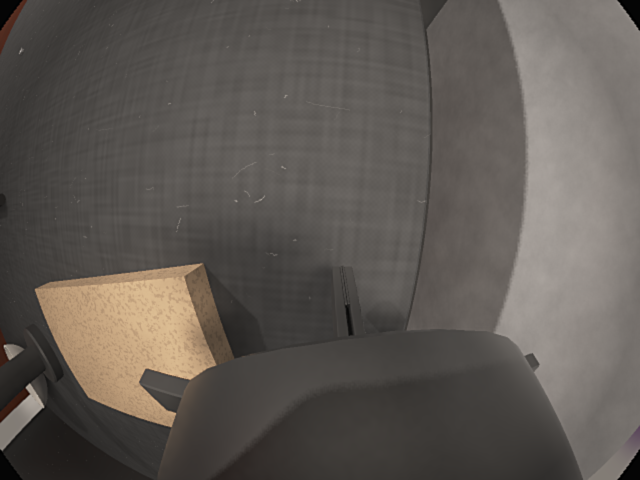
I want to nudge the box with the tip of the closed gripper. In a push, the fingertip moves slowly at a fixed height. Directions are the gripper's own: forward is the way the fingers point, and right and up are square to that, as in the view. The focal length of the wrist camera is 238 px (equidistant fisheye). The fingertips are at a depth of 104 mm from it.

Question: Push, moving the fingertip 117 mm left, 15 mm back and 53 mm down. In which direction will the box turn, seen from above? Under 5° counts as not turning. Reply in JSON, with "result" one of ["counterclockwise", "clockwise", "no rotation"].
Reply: {"result": "no rotation"}

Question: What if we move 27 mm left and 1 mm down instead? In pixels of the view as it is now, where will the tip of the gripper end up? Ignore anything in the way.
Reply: [279, 281]

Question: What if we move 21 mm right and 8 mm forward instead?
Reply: [381, 268]

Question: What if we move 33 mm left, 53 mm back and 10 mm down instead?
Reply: [245, 400]

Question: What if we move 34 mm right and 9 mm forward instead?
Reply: [406, 266]
